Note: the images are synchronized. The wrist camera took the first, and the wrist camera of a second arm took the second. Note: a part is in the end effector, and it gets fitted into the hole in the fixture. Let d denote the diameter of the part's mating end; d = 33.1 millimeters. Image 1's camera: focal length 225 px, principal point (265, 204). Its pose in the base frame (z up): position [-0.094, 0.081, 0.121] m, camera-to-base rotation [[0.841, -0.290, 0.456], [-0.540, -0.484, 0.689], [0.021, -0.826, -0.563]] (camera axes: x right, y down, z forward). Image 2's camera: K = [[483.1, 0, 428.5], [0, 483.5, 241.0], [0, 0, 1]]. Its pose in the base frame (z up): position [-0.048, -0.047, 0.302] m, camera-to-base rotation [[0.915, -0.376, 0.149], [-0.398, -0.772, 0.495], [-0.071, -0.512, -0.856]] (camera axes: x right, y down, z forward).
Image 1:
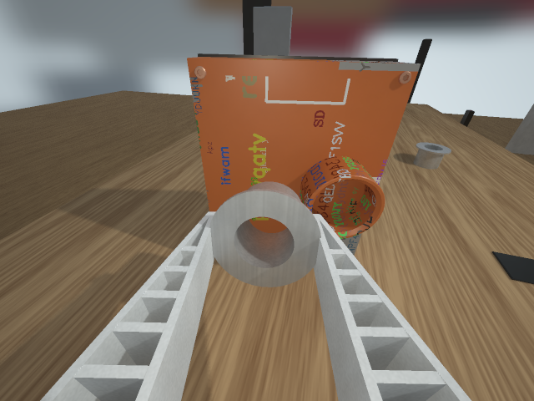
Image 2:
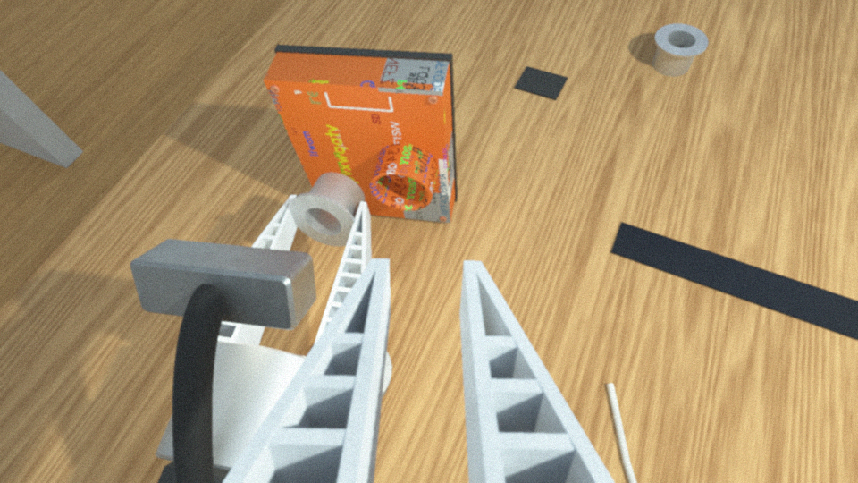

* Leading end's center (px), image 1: (270, 212)
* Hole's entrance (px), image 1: (344, 210)
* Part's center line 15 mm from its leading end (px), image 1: (267, 227)
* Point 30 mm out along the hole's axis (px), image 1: (365, 253)
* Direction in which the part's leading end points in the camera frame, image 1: [0.11, -0.41, 0.91]
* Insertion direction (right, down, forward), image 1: [0.01, -0.56, 0.83]
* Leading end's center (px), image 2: (340, 192)
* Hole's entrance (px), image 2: (400, 192)
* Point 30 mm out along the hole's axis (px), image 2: (391, 232)
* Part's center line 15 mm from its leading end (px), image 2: (331, 208)
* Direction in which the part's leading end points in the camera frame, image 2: [0.28, -0.73, 0.62]
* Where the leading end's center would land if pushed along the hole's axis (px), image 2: (342, 186)
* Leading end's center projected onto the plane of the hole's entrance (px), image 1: (270, 207)

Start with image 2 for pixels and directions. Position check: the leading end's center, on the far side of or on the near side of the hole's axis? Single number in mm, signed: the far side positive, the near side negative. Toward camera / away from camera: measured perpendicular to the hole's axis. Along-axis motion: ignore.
12.1

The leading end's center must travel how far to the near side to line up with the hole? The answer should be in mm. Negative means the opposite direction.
12.1

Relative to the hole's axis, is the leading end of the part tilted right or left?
Right

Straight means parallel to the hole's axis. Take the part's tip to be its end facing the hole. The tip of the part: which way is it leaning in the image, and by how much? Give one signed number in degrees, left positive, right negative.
-9°

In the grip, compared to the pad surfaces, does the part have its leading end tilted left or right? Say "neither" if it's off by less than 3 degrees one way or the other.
Right

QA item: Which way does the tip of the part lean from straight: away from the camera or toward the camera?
The tip leans 7° away from the camera.

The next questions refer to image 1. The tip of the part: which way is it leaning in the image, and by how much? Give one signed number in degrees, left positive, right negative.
-3°

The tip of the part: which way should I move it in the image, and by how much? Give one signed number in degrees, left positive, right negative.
3°
